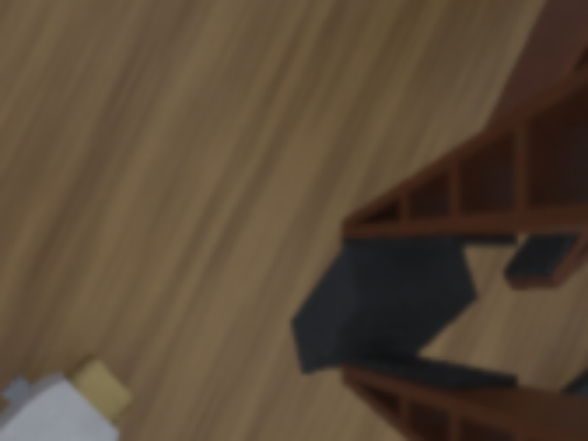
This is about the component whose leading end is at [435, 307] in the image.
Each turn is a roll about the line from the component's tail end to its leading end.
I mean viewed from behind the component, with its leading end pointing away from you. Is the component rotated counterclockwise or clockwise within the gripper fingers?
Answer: counterclockwise

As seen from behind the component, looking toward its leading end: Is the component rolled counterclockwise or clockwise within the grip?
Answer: counterclockwise
